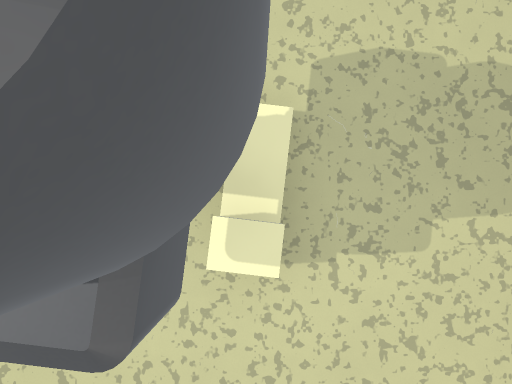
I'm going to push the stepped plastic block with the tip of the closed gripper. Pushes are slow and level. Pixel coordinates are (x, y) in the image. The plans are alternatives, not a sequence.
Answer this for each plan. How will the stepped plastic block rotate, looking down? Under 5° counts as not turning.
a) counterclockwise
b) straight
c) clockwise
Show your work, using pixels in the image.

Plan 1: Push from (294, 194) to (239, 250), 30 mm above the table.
Center of mass: (251, 204)
Looking along the push, its line passes 12 mm left of the center of mass.
Pushing on the left turns it clockwise.
Answer: c

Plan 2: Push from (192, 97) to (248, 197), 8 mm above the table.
Center of mass: (251, 204)
The line of the push goes through the center of mass.
The fingertip meets that side 54° from head-on, so it slides along it, and the force ends up left of the center of mass.
That turns it clockwise.
Answer: c

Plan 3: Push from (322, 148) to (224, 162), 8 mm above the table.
Center of mass: (251, 204)
Looking along the push, its line passes 25 mm right of the center of mass.
Pushing on the right turns it counterclockwise.
Answer: a

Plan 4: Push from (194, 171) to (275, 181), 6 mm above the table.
Center of mass: (251, 204)
Looking along the push, its line passes 15 mm left of the center of mass.
Pushing on the left turns it clockwise.
Answer: c

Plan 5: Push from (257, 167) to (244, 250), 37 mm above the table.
Center of mass: (251, 204)
The line of the push goes through the center of mass.
That leaves almost no lever to turn it.
Answer: b

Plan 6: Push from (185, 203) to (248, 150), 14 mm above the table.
Center of mass: (251, 204)
Looking along the push, its line passes 23 mm left of the center of mass.
Pushing on the left turns it clockwise.
Answer: c

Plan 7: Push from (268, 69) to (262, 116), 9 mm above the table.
Center of mass: (251, 204)
The line of the push goes through the center of mass.
That leaves almost no lever to turn it.
Answer: b

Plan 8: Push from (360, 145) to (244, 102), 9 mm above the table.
Center of mass: (251, 204)
Looking along the push, its line passes 51 mm right of the center of mass.
Pushing on the right turns it counterclockwise.
Answer: a
